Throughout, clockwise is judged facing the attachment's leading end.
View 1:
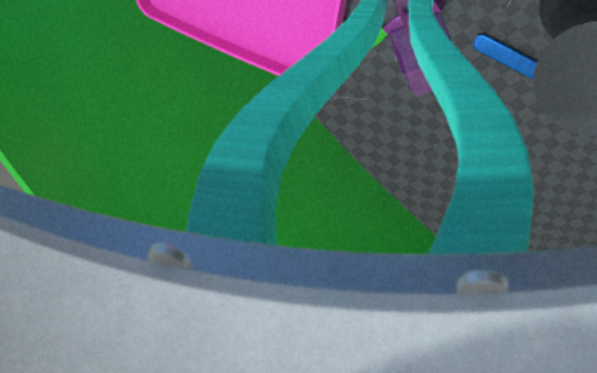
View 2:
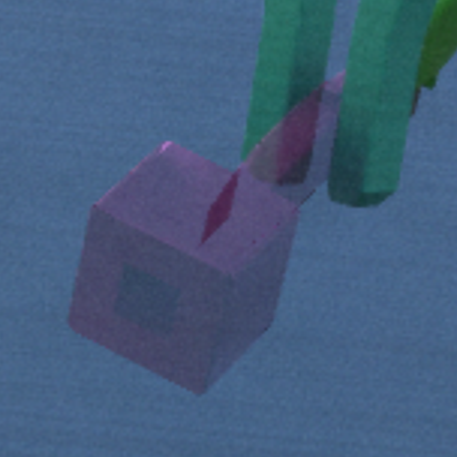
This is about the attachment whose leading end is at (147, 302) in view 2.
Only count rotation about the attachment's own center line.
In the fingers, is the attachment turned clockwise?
yes
